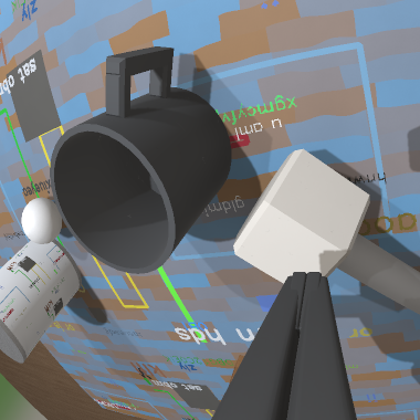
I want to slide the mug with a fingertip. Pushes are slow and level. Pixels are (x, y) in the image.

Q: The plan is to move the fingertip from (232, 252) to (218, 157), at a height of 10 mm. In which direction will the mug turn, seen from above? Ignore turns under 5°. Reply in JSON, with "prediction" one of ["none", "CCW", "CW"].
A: {"prediction": "CCW"}
